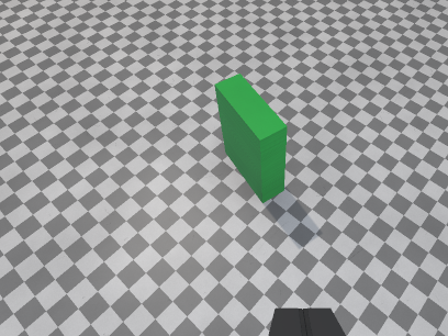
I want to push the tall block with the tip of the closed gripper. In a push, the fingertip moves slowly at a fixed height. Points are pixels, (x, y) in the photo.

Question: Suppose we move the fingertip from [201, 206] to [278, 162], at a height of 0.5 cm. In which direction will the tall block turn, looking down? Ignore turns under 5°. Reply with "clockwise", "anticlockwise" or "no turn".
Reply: anticlockwise
